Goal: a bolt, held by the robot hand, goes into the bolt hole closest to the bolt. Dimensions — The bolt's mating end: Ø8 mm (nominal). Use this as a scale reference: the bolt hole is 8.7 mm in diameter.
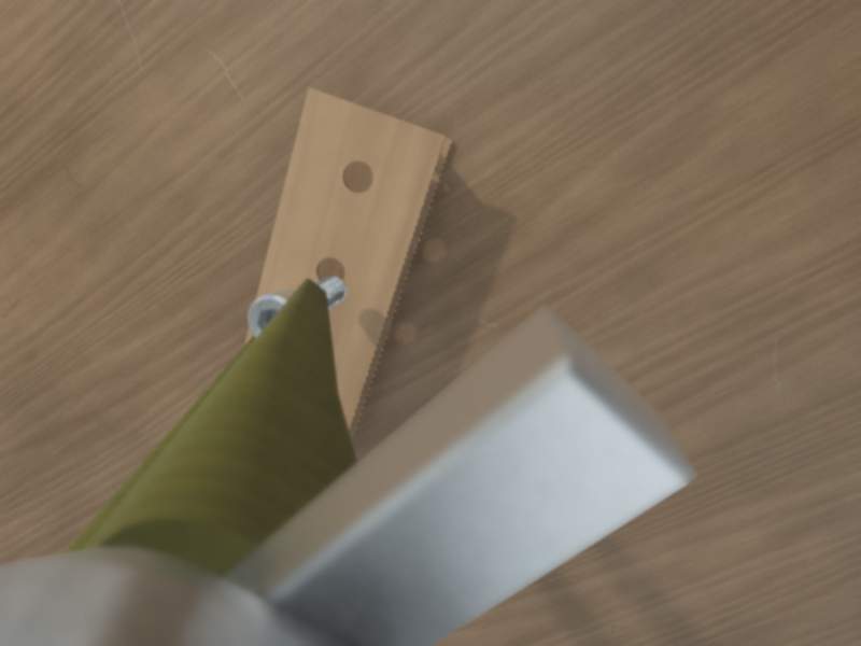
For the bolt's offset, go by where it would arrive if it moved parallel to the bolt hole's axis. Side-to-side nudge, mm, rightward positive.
-3.6 mm
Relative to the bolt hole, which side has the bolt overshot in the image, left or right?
Right
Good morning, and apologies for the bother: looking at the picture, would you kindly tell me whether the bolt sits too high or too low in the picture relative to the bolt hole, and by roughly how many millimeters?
Too low, by 3.2 mm
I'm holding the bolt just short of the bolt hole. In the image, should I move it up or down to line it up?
up
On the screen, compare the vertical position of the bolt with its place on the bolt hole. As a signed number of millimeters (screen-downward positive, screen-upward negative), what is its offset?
+3.2 mm
